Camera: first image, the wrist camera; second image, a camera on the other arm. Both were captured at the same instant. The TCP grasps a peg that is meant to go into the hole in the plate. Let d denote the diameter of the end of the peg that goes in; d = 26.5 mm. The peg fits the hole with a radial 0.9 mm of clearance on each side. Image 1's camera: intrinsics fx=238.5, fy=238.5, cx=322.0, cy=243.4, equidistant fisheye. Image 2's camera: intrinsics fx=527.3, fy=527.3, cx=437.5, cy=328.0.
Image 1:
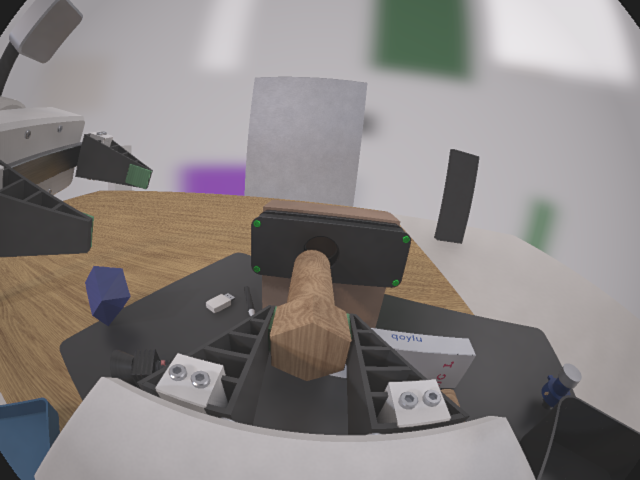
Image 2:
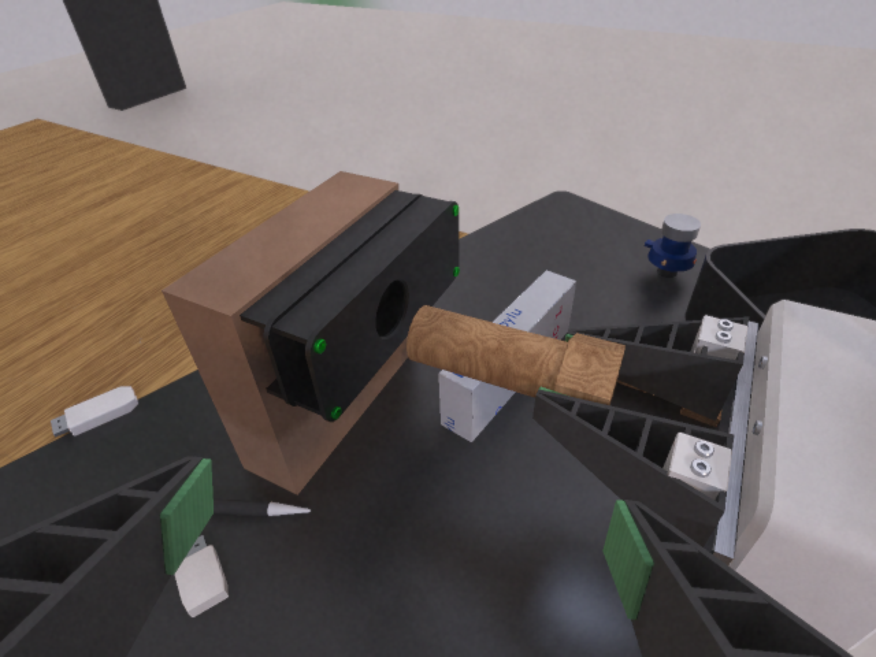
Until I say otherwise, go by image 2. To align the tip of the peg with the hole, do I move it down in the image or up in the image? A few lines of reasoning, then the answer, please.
Tip at [419, 333], hole at [393, 309]
Gap along the axis ≈ 17.7 mm
Pushed straight in, it lands at [387, 322]
Its miss has a component of 14.2 px down in the image
Scale that way ≈ 2.08 px/mm
Offset = 14.2 / 2.08 = 6.8 mm
Answer: Up

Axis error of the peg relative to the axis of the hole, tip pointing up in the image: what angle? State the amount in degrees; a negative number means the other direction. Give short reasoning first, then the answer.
Tip at [419, 333]
50 mm back along its center line: [523, 362]
If it were straight, that would be at [521, 365]
The difference has a component of 4.2 px up in the image
At about 2.31 px/mm, that's 4.2 / 2.31 = 1.8 mm
Its tail end leans asin(1.8 / 50) = 2° that way, so its tip points down in the image
Answer: -2

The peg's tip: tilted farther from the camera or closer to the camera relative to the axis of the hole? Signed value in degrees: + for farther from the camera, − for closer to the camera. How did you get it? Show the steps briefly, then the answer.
If it were straight, the peg would be seen about 67° from end-on
It's seen about 68° from end-on
Its tail end leans 68 - 67 = 1° farther from the camera, so its tip points closer to the camera
Answer: -1
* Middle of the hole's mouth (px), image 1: [320, 253]
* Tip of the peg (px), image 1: [311, 266]
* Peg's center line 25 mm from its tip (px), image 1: [311, 283]
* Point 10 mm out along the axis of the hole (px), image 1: [320, 258]
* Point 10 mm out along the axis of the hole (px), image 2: [411, 315]
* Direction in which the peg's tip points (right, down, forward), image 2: [-0.91, -0.25, 0.34]
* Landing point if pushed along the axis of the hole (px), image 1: [313, 257]

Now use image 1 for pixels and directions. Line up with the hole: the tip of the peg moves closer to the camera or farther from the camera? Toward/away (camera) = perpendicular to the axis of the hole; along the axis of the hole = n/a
Closer

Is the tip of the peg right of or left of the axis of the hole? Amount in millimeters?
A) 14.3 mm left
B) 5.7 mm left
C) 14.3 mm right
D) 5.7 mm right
B

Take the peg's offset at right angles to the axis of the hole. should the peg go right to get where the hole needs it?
yes
